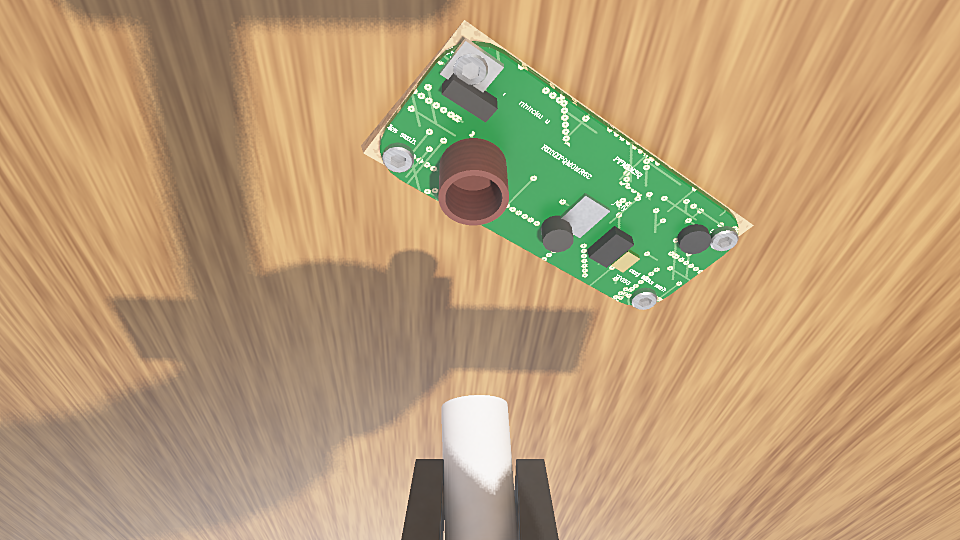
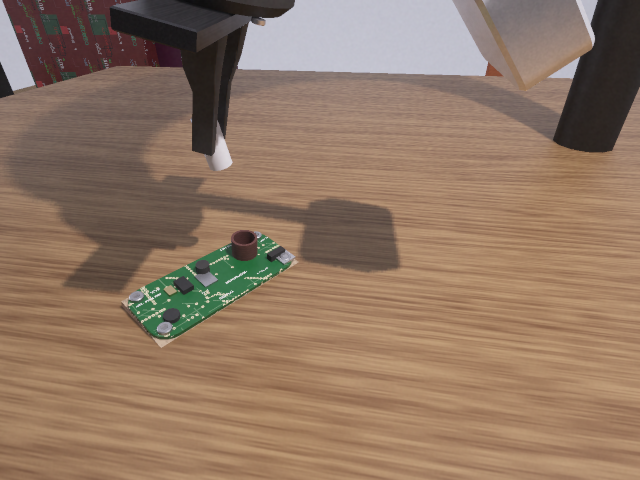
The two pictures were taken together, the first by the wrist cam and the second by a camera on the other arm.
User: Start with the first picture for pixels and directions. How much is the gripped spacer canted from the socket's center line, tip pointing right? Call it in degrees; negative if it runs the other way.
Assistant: -2
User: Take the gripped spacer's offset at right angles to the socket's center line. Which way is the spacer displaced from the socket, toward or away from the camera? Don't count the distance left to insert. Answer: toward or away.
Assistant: away
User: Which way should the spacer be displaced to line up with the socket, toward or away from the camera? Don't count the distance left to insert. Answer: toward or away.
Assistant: toward
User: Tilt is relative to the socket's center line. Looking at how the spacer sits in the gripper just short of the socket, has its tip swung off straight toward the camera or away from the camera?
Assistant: Its tip has swung 15° toward the camera.
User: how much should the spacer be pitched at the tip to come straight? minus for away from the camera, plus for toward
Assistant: -15°
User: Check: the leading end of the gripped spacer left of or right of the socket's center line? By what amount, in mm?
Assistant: Left, 0.6 mm
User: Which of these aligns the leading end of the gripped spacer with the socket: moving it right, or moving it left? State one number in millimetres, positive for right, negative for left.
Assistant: 0.6
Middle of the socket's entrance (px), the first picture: [473, 198]
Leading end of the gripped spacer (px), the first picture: [474, 406]
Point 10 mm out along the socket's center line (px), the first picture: [474, 231]
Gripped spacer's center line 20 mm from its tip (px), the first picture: [481, 531]
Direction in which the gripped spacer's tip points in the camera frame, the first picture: [-0.05, -0.86, 0.50]
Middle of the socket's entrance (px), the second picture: [244, 237]
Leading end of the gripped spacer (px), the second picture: [221, 165]
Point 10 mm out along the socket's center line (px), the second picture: [243, 223]
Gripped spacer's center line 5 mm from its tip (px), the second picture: [217, 155]
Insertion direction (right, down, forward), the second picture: [-0.10, 0.78, 0.62]
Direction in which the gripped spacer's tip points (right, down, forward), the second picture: [0.17, 0.76, 0.62]
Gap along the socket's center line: 43.0 mm
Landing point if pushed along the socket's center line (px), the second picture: [226, 234]
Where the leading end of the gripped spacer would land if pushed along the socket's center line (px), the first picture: [471, 236]
